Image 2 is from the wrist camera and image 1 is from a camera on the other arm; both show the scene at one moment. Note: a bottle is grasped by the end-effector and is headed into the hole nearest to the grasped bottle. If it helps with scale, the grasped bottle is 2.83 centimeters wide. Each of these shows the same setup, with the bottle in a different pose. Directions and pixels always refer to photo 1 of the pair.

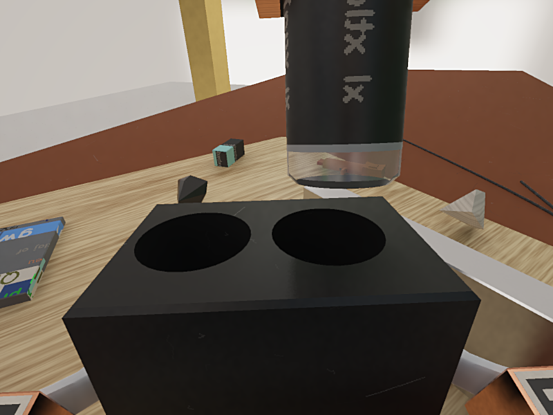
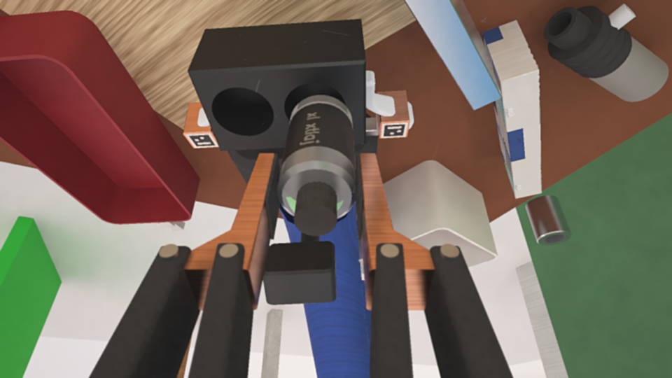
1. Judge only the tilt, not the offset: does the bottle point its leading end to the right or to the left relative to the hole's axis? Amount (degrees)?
Right, 3°

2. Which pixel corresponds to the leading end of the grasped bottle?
(341, 180)

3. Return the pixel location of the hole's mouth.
(327, 232)

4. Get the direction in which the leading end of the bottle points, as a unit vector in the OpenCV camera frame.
[0.03, 0.97, 0.24]

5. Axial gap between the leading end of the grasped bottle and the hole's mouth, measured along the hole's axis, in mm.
13.5 mm

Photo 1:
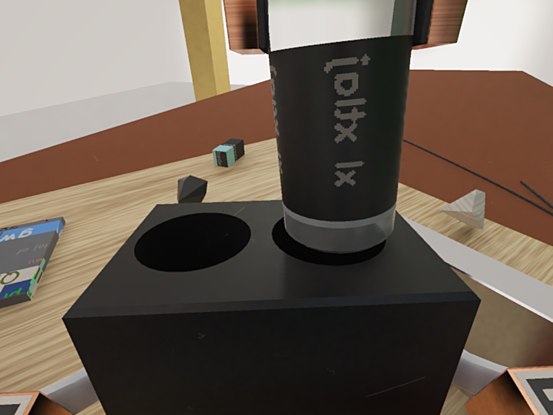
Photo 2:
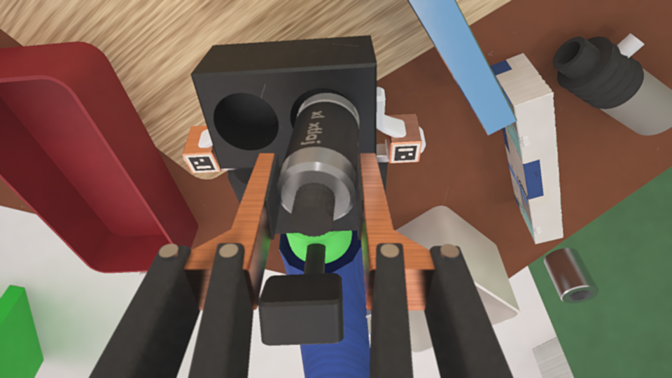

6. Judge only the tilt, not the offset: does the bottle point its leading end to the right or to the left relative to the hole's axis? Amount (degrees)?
Right, 4°

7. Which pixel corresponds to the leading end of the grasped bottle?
(337, 226)

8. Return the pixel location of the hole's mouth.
(327, 232)

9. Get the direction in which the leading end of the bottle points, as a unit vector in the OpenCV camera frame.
[0.10, 0.89, 0.45]

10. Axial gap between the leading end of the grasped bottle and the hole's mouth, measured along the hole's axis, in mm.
1.4 mm
